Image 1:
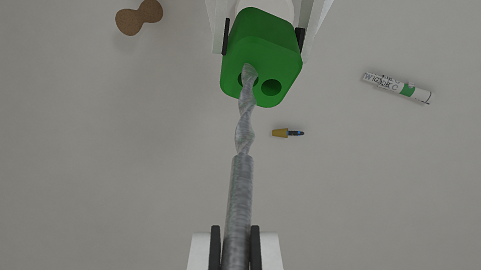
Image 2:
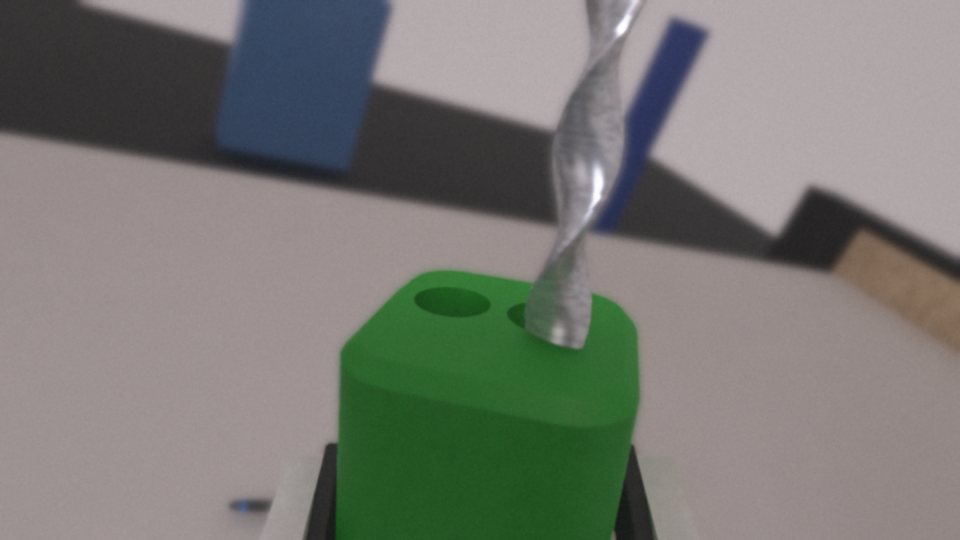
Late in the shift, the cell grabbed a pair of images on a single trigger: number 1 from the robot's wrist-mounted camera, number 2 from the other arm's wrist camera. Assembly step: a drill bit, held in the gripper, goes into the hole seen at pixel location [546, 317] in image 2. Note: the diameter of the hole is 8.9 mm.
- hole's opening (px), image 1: (248,79)
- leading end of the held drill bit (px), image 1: (250,68)
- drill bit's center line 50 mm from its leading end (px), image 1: (242,163)
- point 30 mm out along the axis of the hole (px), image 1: (248,126)
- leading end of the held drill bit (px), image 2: (553,337)
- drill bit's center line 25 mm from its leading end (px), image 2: (598,89)
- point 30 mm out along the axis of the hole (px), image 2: (586,34)
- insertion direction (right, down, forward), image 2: [-0.09, 0.94, 0.33]
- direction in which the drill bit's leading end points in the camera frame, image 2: [-0.14, 0.95, 0.27]
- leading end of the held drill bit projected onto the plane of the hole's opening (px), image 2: (552,339)
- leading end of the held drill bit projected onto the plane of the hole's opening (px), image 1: (250,68)

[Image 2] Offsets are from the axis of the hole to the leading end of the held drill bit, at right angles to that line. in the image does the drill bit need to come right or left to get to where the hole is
left

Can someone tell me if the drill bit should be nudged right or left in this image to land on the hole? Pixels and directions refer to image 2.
It should be nudged left.

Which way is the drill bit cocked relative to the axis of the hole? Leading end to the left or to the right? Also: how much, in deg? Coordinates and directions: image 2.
left, 2 degrees

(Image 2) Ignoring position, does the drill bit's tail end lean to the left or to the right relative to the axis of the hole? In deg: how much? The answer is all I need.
right, 2 degrees

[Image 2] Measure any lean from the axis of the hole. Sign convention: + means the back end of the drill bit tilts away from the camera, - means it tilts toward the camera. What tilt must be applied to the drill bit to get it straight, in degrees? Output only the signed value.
-4

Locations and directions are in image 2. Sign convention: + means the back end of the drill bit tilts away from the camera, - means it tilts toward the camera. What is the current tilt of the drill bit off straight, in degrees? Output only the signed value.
+4

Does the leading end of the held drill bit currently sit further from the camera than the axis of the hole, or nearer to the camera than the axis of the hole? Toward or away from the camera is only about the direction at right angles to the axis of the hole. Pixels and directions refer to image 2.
nearer

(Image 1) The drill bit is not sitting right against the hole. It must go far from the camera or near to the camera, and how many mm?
Far from the camera, by 5.4 mm.

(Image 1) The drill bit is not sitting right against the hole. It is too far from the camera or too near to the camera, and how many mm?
Too near to the camera, by 5.4 mm.
